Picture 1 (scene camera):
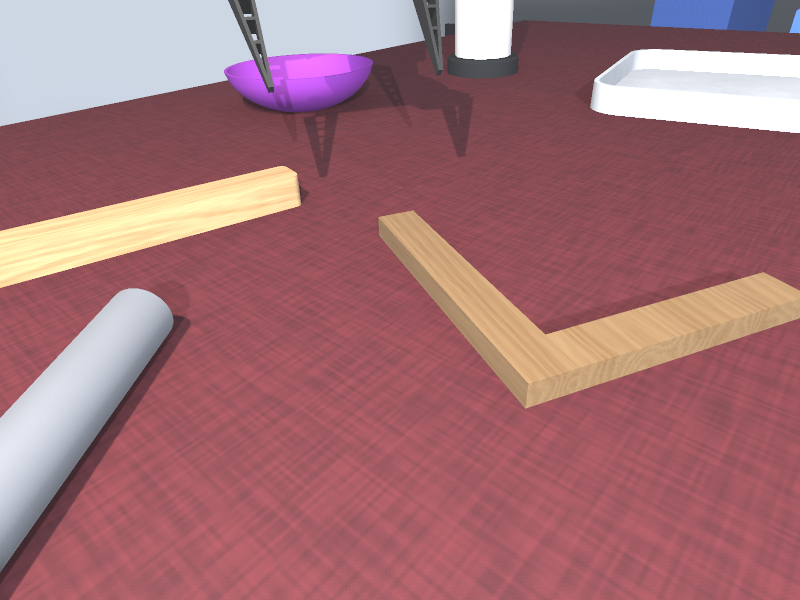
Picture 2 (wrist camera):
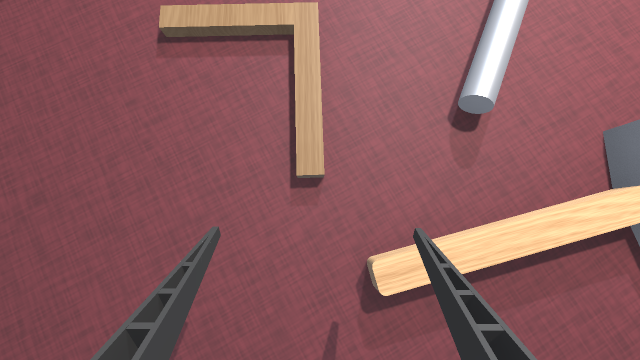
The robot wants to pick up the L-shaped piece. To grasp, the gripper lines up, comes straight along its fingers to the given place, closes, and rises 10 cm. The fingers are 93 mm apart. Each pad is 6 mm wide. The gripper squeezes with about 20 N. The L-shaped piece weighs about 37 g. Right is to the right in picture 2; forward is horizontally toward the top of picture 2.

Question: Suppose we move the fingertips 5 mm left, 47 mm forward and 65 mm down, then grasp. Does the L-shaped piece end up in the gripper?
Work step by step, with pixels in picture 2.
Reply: Open fingertips: (249, 165) and (371, 166)
Their height above the table: 10 mm
Way in: clear.
The fingers overlap it by 4 mm from their tips.
Width at the pads: 20 mm
Once gripped, the pads press on it head-on.
Weight: about 37 g
Center of mass: (273, 57)
The pads can hold that.
Answer: Yes.
